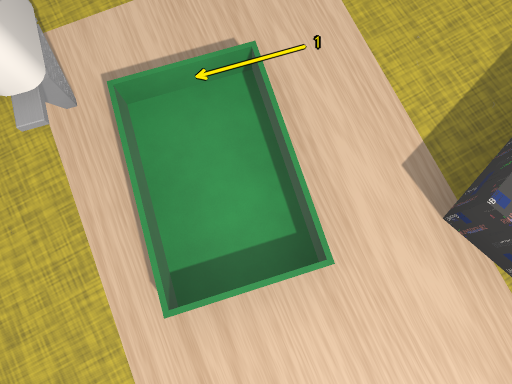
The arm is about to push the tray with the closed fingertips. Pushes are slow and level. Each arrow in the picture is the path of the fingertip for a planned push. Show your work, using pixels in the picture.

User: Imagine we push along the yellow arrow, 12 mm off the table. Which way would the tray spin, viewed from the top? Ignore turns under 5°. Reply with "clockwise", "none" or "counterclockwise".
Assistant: Center of mass: [217, 176]
Path: [304, 46] to [197, 76]
Looking along the push, its line passes 83 mm right of the center of mass.
Pushing on the right turns it counterclockwise.
Answer: counterclockwise
